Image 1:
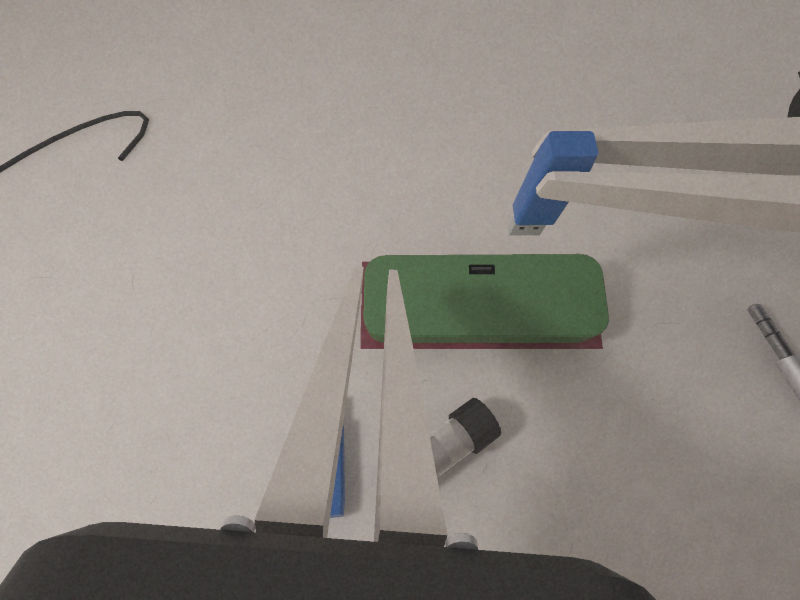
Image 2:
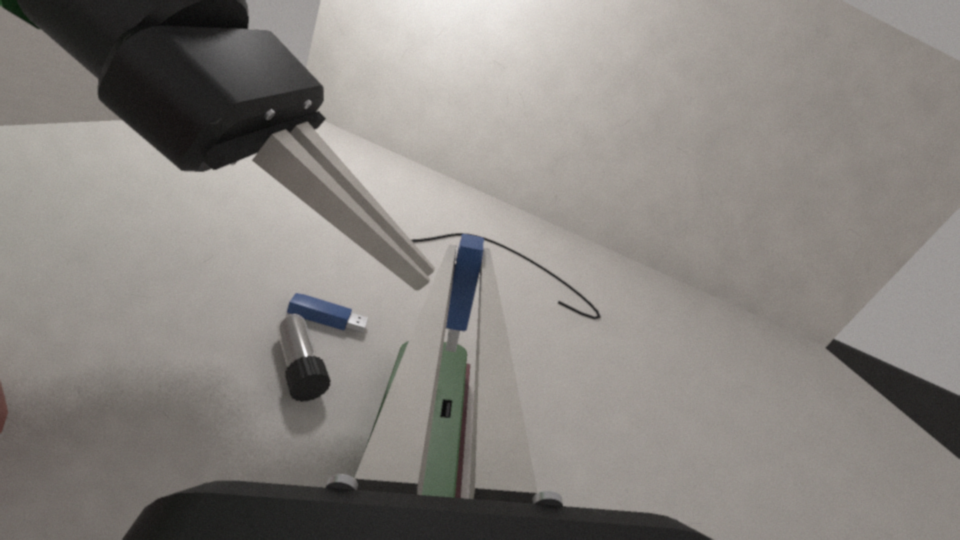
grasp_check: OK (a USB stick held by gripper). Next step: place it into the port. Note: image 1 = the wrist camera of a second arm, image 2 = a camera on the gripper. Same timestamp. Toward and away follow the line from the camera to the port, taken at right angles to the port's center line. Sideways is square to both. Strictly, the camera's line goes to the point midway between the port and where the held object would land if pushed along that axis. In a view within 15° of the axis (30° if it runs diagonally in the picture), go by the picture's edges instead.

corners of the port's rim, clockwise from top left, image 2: (442, 399), (452, 399), (450, 418), (439, 417)
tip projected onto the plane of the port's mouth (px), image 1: (499, 269)
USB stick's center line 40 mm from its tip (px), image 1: (561, 164)
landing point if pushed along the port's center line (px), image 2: (444, 420)
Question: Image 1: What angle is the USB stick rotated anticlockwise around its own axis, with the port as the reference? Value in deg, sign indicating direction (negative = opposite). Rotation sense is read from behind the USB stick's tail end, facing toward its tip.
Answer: 1
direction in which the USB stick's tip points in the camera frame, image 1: [0.00, 0.36, 0.93]
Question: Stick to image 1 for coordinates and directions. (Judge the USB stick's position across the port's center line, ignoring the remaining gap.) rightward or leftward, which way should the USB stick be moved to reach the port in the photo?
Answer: leftward
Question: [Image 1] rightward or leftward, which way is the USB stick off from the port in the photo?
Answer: rightward
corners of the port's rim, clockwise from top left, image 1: (468, 264), (494, 264), (495, 274), (469, 274)
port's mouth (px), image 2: (446, 408)
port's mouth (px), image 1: (481, 269)
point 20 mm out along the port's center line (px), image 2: (449, 377)
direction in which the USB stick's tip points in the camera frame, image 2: [-0.19, 0.88, 0.44]
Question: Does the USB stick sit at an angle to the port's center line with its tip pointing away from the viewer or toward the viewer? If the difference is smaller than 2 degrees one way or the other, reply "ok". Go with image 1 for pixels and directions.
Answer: toward
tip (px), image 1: (523, 230)
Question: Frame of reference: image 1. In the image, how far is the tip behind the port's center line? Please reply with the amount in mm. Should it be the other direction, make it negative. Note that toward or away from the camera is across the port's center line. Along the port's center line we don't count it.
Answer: 4.4
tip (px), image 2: (451, 343)
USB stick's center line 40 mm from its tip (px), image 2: (468, 263)
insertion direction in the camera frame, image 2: [-0.10, 0.90, 0.42]
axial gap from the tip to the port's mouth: 45.8 mm
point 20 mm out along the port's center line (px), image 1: (489, 254)
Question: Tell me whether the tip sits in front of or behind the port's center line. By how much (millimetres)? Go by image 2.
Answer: in front, 8.3 mm
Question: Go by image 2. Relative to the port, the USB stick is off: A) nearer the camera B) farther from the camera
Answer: A
